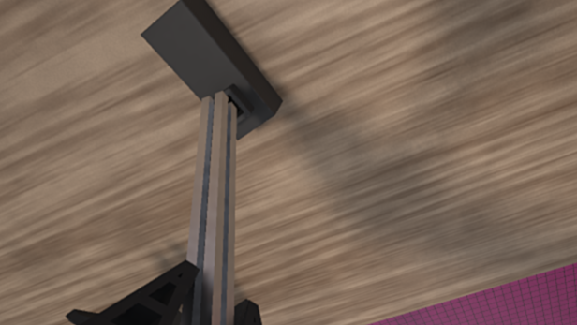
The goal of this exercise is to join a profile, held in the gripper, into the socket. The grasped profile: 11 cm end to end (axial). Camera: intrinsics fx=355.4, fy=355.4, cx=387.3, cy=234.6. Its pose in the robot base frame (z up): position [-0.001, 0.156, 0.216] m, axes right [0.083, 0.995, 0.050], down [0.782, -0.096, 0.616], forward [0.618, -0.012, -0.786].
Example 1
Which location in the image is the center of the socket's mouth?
(229, 109)

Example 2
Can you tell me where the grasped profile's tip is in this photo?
(219, 103)

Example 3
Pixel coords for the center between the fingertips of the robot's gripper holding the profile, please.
(218, 288)

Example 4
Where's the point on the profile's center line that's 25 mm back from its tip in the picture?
(217, 142)

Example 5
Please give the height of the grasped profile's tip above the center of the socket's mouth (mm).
18.2

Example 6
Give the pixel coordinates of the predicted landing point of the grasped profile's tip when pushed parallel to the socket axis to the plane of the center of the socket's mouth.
(231, 91)

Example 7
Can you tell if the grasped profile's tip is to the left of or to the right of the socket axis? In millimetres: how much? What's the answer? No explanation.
3.6 mm right

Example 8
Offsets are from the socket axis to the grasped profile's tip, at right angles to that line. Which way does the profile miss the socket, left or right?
right

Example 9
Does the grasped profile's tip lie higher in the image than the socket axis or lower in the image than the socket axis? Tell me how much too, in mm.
8.6 mm higher

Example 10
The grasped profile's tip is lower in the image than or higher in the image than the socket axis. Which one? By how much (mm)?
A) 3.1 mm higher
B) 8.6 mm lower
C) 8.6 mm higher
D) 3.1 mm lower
C

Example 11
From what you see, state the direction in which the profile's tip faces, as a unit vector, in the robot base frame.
[-0.33, -0.14, -0.93]

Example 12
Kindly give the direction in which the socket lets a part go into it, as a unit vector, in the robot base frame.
[0.00, 0.00, -1.00]

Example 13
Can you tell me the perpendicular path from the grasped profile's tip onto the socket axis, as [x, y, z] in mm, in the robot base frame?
[8.2, -4.3, 0.0]

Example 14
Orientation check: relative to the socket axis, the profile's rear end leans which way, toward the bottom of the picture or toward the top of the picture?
Down

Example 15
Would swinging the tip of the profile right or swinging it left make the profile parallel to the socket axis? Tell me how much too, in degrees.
10 degrees right

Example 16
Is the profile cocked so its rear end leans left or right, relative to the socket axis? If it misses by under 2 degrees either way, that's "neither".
Right

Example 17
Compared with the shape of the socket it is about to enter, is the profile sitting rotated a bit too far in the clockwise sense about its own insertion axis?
Yes

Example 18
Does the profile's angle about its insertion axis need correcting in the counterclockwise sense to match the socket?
Yes.

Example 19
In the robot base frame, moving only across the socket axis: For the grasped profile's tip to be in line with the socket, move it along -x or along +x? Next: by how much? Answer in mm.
8.2 mm +x

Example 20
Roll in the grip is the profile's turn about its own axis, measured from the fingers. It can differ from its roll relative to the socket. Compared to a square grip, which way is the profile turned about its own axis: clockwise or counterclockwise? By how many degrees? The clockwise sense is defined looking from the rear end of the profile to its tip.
21 degrees clockwise

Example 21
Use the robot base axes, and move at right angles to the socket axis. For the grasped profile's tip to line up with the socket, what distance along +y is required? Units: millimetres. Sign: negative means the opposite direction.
-4.3
